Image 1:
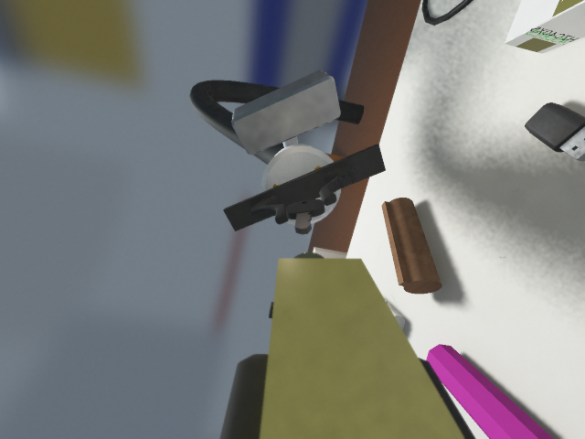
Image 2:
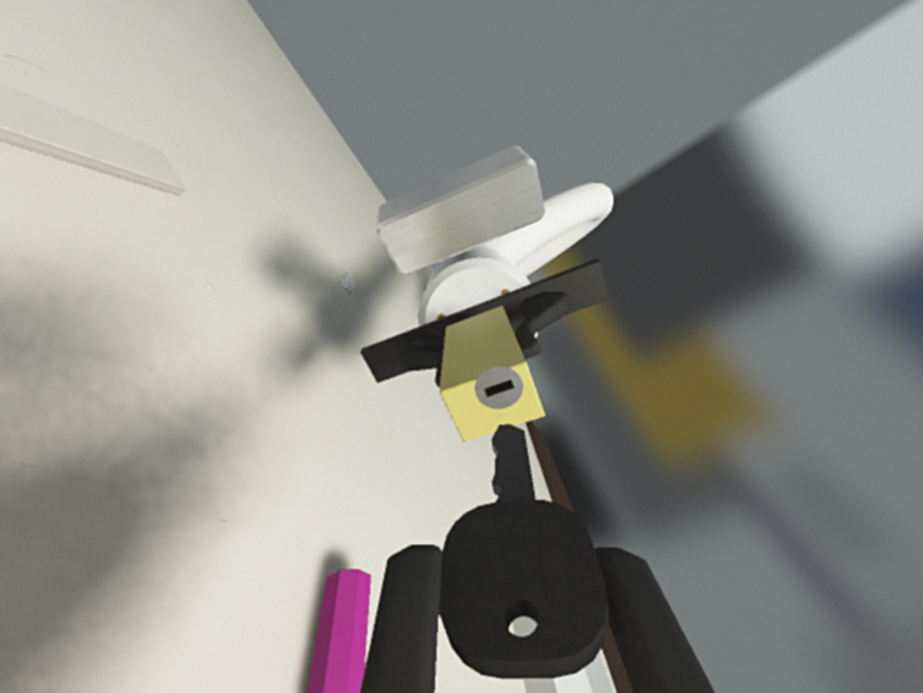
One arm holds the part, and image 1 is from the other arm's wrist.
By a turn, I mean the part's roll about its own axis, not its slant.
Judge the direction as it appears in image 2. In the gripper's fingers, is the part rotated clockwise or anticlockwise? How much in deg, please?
13 degrees anticlockwise
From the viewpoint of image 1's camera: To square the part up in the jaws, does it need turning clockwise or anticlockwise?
Anticlockwise
